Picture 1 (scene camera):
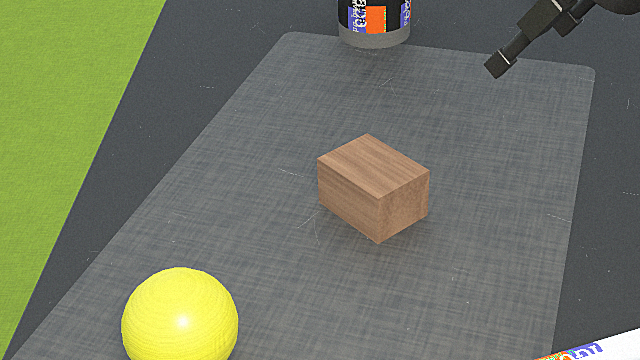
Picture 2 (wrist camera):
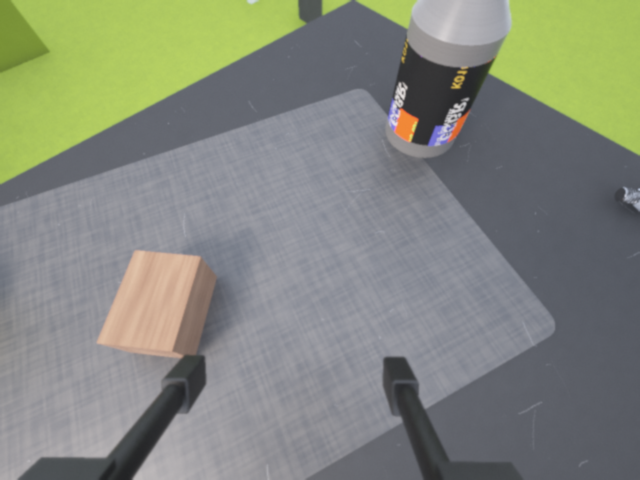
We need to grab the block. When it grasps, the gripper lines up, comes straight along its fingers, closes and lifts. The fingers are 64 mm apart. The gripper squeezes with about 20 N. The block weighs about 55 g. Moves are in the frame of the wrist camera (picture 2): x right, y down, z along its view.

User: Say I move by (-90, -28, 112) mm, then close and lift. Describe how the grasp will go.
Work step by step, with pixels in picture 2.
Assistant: Open fingertips: (138, 267) and (226, 267)
Their height above the table: 10 mm
Way in: clear.
The fingers overlap it by 34 mm from their tips.
Width at the pads: 44 mm
Once gripped, the pads press on it head-on.
Weight: about 55 g
Center of mass: (164, 305)
The pads can hold that.
Answer: It's held firmly, and lifts cleanly.
